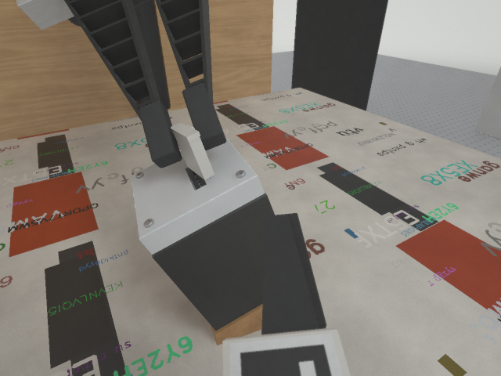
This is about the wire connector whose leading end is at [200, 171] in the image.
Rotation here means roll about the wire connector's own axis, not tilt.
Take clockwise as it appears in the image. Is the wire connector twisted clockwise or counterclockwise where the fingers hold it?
Counterclockwise
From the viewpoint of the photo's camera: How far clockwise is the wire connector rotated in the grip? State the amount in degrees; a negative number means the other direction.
-23
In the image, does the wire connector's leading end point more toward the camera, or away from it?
Away
